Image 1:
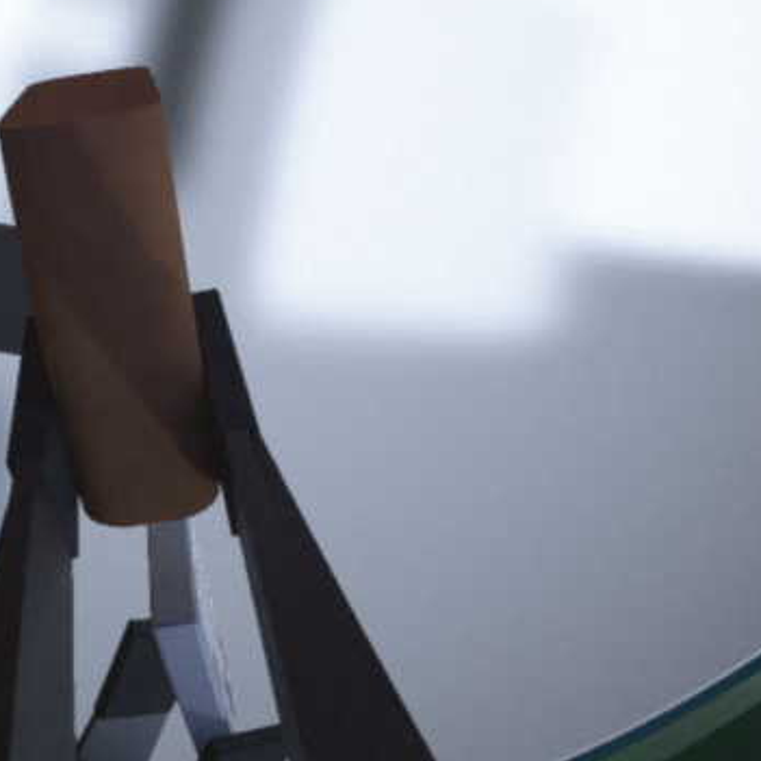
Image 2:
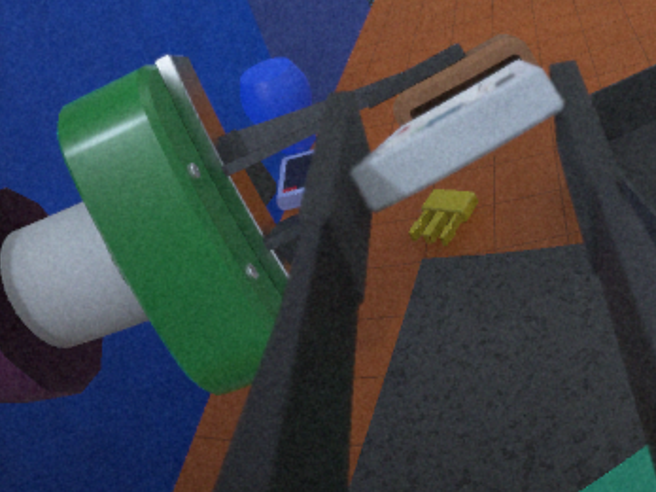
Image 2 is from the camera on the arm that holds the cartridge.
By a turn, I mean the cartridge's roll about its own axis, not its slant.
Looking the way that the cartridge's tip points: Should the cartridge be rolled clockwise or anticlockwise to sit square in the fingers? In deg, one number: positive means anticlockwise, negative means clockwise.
-22

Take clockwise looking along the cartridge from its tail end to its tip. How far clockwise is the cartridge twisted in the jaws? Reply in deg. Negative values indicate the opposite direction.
-22

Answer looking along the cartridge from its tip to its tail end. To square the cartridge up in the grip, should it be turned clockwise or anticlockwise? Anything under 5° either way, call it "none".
anticlockwise

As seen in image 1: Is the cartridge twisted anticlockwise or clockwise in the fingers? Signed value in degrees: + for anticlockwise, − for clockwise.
-22
